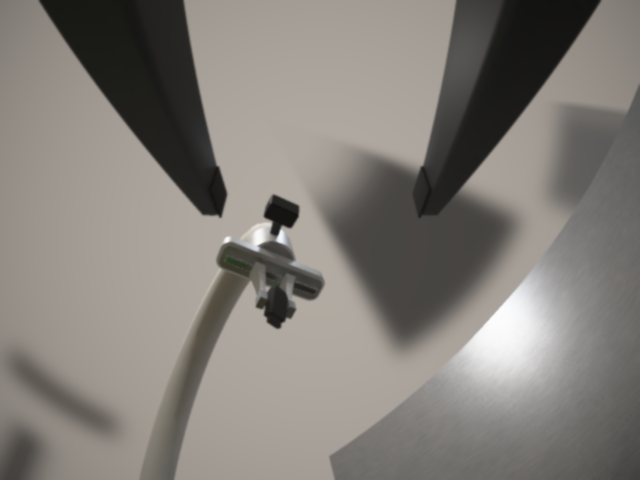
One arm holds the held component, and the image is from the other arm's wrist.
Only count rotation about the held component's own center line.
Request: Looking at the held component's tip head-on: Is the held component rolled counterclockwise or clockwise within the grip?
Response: clockwise
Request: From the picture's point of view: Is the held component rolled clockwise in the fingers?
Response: yes
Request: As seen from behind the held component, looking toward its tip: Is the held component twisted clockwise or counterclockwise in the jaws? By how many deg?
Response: counterclockwise, 26 degrees
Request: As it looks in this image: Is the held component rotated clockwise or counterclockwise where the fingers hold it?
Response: clockwise
